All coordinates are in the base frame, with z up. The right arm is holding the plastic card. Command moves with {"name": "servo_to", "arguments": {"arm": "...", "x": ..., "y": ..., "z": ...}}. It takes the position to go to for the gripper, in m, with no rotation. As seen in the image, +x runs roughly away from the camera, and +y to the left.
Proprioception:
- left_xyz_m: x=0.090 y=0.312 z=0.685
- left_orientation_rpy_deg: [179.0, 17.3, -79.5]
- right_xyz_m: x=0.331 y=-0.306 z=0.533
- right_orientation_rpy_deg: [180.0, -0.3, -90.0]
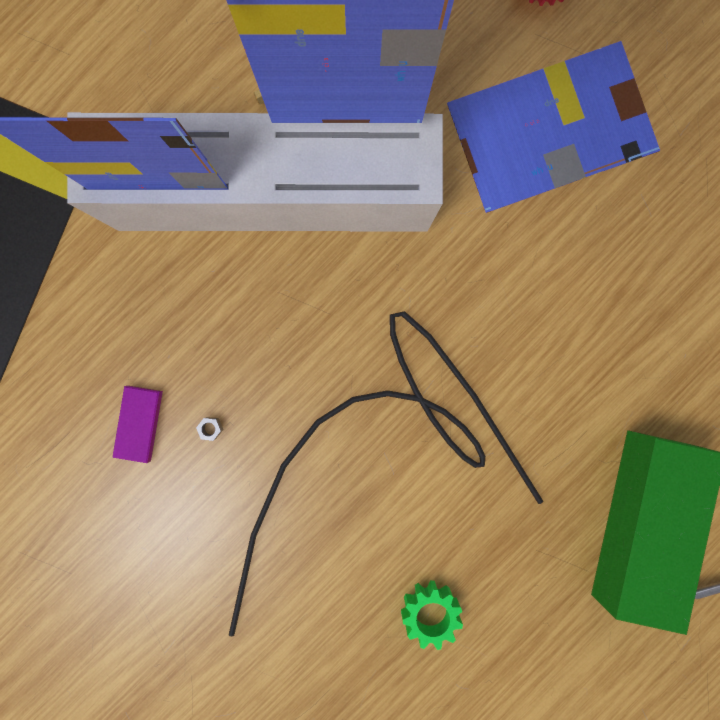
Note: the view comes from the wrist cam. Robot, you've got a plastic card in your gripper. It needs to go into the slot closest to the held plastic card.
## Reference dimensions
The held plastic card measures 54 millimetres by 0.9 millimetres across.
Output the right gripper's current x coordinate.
0.331 m
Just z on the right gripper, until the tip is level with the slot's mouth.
{"name": "servo_to", "arguments": {"arm": "right", "x": 0.331, "y": -0.306, "z": 0.522}}
